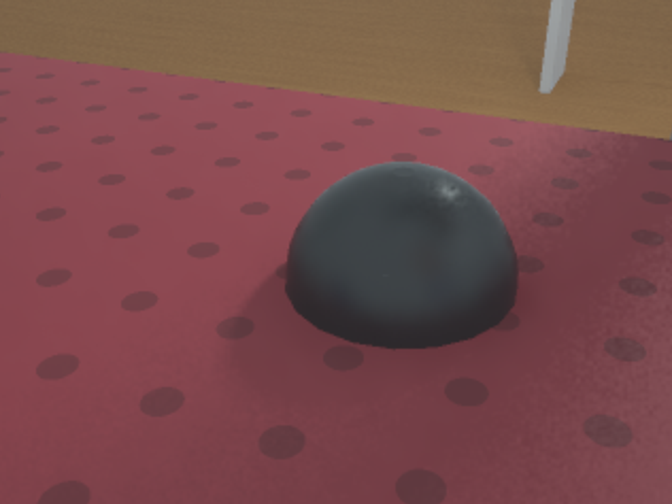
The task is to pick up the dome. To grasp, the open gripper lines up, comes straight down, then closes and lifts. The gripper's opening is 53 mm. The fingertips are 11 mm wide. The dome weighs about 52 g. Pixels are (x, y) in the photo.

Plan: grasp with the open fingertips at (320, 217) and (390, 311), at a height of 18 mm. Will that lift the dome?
No.
